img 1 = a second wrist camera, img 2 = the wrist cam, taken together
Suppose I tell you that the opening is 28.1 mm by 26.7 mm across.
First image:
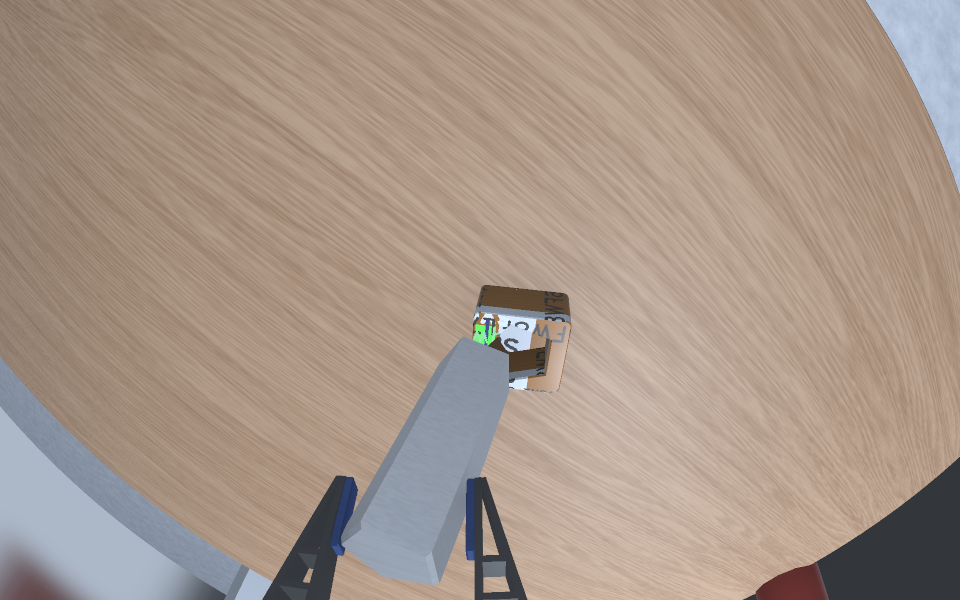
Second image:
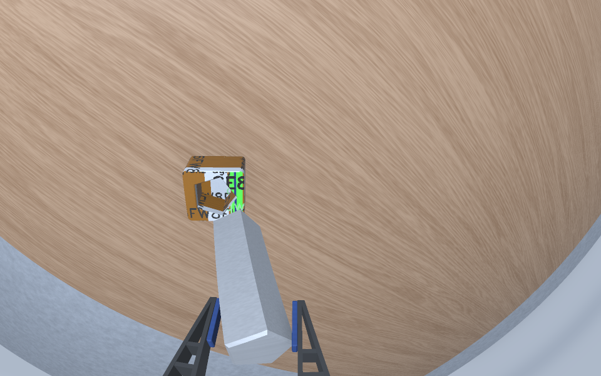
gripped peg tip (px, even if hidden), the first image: (477, 367)
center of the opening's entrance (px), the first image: (518, 355)
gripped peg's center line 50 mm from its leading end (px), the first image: (429, 472)
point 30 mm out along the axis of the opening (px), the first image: (513, 404)
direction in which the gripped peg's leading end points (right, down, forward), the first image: [0.27, -0.47, 0.84]
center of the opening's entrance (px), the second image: (214, 197)
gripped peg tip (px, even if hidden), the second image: (235, 228)
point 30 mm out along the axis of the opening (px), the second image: (207, 226)
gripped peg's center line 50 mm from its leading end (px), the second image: (247, 295)
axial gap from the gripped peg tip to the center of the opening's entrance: 21.4 mm
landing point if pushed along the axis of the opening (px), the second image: (236, 208)
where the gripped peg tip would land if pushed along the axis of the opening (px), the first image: (484, 335)
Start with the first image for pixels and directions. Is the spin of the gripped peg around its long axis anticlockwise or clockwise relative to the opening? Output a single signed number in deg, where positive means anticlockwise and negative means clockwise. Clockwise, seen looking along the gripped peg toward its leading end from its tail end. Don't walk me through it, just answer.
5
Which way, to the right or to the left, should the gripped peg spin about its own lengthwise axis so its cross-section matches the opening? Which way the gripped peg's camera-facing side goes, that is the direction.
right
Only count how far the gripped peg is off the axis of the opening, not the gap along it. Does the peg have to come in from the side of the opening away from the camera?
No
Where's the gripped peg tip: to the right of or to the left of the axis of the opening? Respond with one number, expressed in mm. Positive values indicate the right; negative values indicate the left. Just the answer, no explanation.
-14.7
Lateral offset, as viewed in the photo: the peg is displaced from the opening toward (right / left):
Left
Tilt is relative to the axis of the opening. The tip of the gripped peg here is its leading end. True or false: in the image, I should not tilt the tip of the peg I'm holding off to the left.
False
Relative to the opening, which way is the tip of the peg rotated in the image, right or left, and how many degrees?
Right, 8 degrees
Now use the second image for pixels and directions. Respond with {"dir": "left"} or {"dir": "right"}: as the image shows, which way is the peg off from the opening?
{"dir": "right"}
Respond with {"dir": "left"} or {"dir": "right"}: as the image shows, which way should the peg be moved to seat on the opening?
{"dir": "left"}
